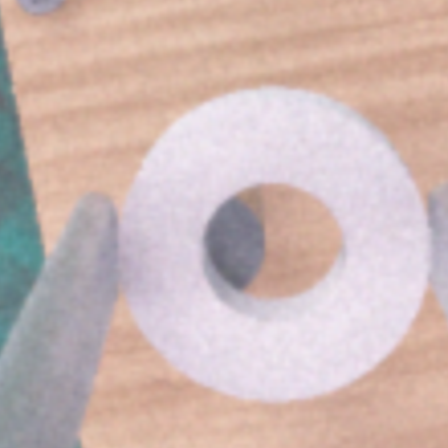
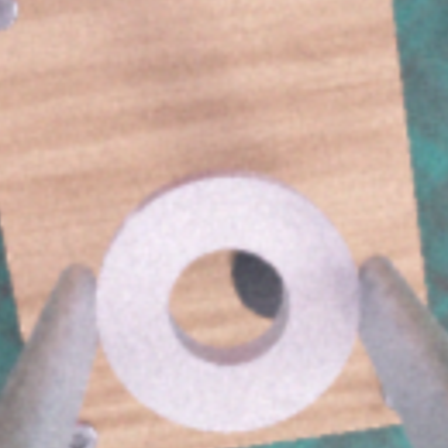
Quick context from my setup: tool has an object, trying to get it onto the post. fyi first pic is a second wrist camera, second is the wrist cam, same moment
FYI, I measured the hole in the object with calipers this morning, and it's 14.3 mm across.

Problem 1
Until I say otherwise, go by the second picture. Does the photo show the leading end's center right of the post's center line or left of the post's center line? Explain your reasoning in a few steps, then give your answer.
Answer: Leading end at [225, 291], post at [280, 273]
Gap along the axis ≈ 1.7 mm
Pushed straight on, it lands at [224, 288]
Its miss has a component of 57.8 px left
Scale that way ≈ 8.06 px/mm
Offset = 57.8 / 8.06 = 7.2 mm
Answer: Left
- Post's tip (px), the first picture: [207, 246]
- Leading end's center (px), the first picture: [273, 234]
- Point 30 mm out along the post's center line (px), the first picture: [199, 348]
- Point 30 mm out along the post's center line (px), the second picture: [305, 352]
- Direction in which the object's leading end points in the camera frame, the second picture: [-0.04, -0.19, 0.98]
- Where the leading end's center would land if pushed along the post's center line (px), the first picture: [273, 229]
